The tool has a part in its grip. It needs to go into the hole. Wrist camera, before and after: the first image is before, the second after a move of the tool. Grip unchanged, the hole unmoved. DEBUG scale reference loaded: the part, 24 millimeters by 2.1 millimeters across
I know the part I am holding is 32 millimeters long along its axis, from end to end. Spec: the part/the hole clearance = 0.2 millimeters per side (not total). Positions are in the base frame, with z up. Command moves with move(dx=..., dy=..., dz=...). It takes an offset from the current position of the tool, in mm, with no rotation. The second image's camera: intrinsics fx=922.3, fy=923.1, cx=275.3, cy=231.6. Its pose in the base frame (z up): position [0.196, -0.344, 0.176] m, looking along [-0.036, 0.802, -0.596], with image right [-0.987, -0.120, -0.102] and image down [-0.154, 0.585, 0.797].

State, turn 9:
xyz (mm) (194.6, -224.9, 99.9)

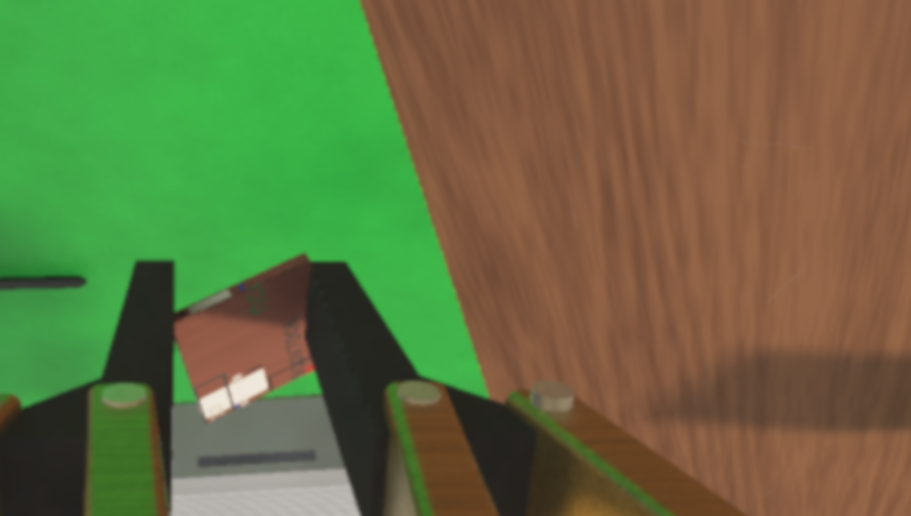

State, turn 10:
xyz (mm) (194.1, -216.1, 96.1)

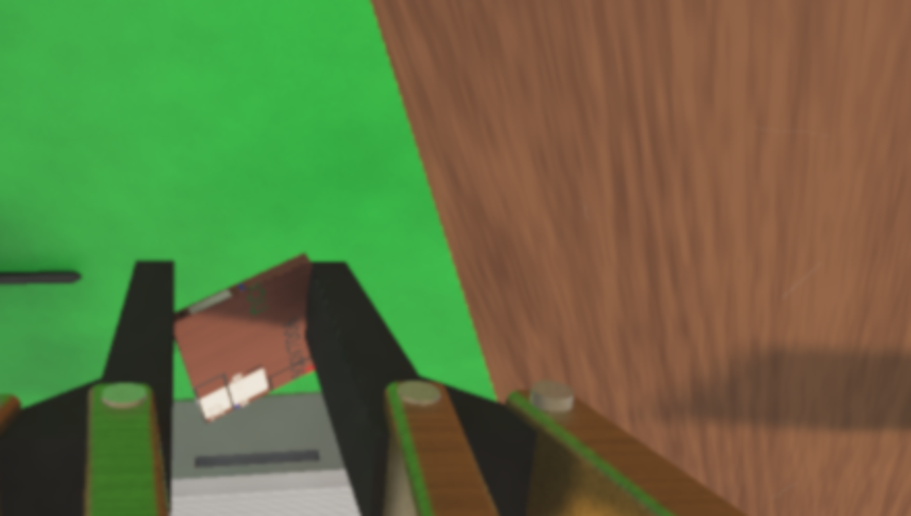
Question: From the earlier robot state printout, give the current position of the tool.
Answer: (194.1, -216.1, 96.1)
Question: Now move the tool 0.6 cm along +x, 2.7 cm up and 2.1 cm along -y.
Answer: move(dx=6.0, dy=-21.0, dz=27.0)
